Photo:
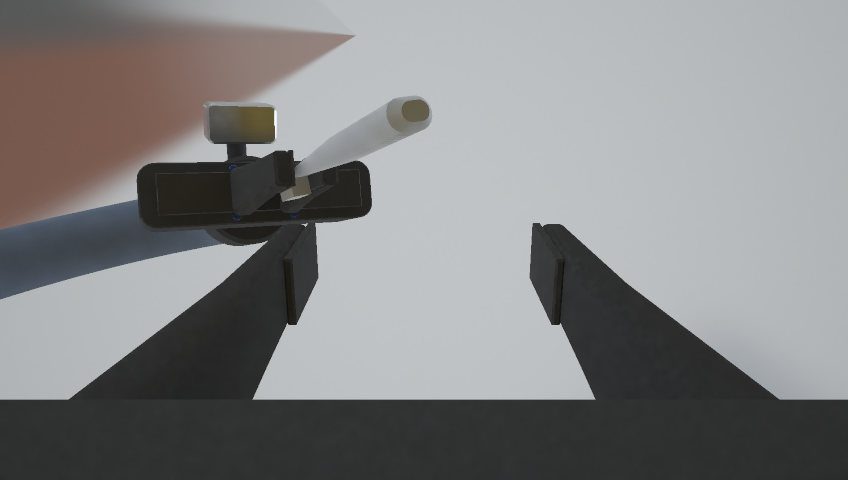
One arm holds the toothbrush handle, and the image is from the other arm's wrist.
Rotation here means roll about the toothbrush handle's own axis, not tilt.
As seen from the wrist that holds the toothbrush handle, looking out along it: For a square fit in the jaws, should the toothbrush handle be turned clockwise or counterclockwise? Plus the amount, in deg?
9° counterclockwise
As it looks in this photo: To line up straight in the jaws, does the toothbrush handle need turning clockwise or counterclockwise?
Clockwise
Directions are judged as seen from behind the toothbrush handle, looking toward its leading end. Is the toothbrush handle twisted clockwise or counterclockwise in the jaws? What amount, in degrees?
9° clockwise
